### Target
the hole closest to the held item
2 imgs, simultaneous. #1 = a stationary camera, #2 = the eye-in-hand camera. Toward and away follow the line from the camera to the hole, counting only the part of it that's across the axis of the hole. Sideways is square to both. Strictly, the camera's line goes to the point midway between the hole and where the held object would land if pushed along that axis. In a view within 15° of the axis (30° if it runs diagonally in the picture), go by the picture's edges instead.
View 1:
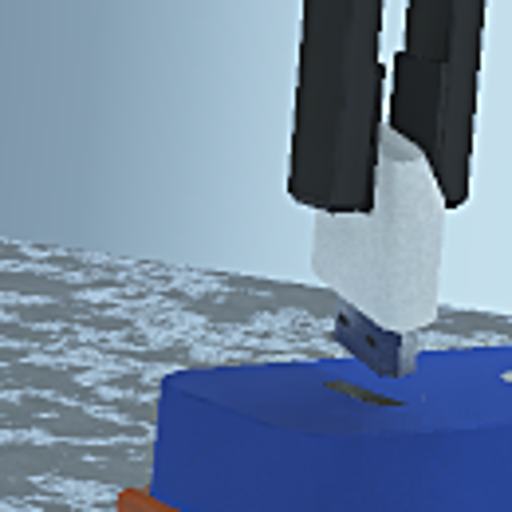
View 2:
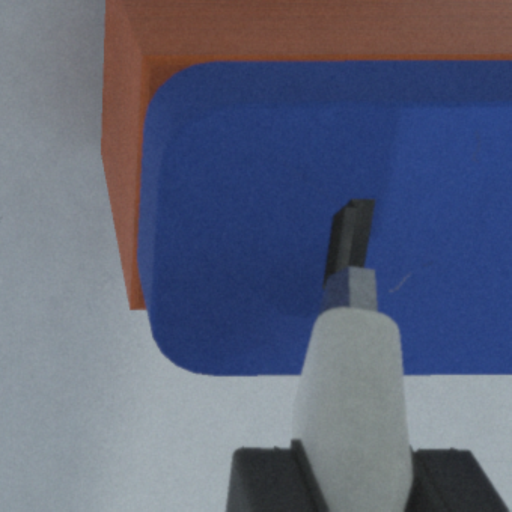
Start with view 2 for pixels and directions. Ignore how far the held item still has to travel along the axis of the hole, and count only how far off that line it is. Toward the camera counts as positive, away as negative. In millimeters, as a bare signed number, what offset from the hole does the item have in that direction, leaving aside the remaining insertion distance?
-1.8
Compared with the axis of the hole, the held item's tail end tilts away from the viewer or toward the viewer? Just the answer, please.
Away
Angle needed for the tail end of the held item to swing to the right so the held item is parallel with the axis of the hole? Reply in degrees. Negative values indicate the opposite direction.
20
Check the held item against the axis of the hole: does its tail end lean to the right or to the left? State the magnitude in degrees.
20° left
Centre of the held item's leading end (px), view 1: (369, 353)
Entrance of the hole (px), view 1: (360, 393)
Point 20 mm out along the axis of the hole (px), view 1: (375, 244)
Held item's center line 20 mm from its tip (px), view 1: (378, 221)
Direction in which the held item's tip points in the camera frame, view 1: [-0.08, 0.89, 0.46]
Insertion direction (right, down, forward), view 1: [-0.10, 0.99, 0.12]
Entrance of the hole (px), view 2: (347, 252)
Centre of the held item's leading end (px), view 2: (340, 308)
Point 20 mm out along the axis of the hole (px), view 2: (412, 353)
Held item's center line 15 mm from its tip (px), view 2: (343, 416)
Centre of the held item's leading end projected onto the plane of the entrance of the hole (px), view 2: (324, 278)
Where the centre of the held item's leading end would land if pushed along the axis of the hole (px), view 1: (364, 401)
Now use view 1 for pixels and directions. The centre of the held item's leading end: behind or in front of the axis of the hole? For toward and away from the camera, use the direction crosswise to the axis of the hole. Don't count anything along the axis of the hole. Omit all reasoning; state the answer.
In front
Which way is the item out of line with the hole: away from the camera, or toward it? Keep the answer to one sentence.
It is out of line toward the camera.
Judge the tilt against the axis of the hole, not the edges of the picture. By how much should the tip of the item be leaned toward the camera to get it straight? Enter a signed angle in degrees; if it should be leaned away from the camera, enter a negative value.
20°
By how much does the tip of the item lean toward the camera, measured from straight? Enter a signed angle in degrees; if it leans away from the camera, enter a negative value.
-20°
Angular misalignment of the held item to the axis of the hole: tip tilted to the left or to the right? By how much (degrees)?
1° right
